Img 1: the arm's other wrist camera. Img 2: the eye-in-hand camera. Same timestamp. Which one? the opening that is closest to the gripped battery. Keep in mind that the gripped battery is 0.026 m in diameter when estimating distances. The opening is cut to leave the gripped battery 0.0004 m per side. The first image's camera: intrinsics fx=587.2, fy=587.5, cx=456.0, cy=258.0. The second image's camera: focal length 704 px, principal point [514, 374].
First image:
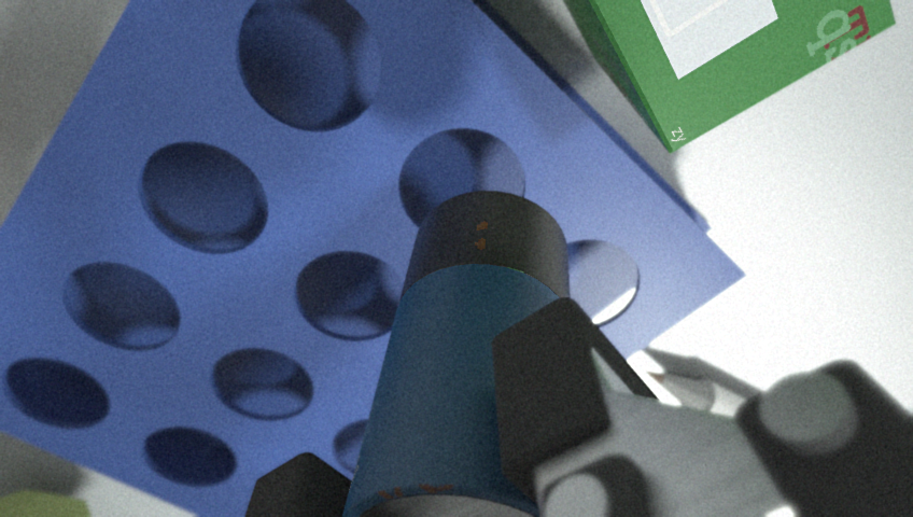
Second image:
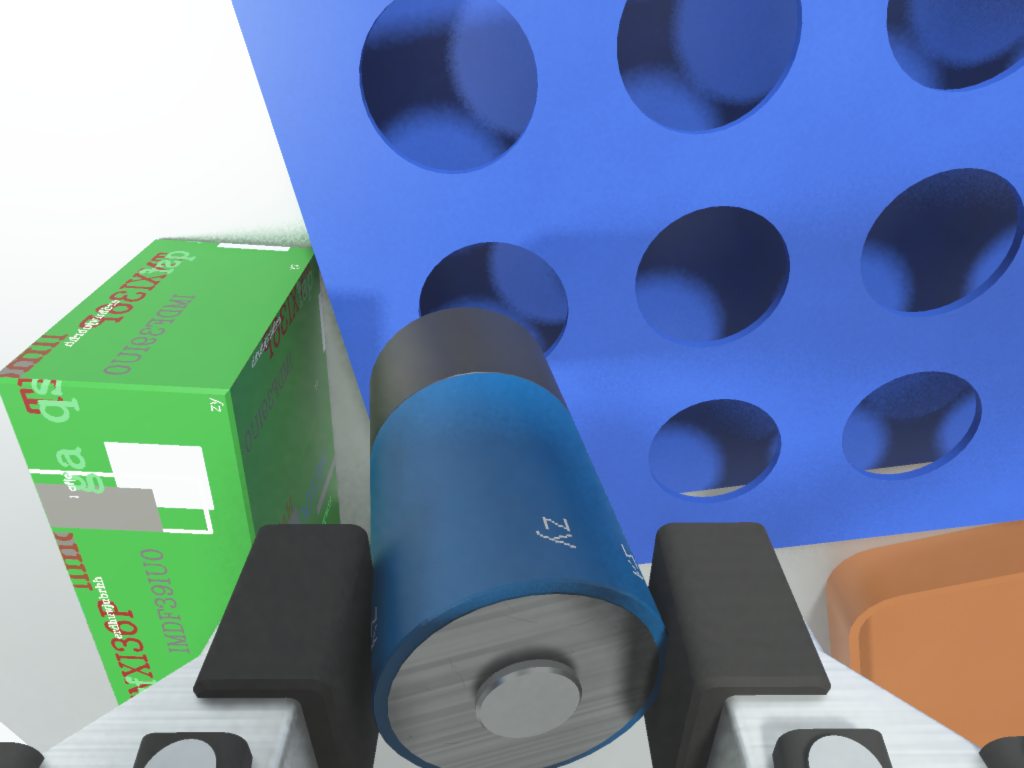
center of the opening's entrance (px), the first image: [462, 188]
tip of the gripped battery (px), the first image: [490, 252]
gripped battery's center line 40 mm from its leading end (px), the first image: [468, 465]
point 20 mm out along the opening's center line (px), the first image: [464, 238]
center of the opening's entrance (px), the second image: [493, 312]
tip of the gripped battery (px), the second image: [460, 387]
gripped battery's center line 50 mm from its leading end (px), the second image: [527, 692]
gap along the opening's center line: 27.1 mm
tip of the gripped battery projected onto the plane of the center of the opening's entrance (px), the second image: [469, 304]
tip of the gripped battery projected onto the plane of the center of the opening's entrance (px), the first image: [482, 182]

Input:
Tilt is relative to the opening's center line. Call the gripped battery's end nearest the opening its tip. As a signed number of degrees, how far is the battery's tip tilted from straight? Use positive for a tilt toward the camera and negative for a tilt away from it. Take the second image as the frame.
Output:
-2°

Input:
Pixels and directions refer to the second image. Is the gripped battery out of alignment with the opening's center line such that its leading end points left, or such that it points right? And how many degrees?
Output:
left, 10°

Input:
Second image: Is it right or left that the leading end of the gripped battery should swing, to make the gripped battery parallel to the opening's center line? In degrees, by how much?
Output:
right, 10°

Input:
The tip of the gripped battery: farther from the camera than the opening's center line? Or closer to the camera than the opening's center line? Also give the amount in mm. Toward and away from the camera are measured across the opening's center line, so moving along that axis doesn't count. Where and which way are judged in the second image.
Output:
closer, 1.2 mm

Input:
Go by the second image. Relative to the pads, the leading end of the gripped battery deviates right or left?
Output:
left

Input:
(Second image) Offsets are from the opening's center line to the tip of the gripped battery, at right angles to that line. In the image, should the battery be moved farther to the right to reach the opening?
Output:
Yes

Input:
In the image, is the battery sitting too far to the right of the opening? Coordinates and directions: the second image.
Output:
No

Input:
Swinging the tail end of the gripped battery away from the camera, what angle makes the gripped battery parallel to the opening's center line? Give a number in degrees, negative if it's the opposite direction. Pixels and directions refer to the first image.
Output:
-6

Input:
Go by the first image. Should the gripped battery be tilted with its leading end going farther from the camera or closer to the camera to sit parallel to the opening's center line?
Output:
farther
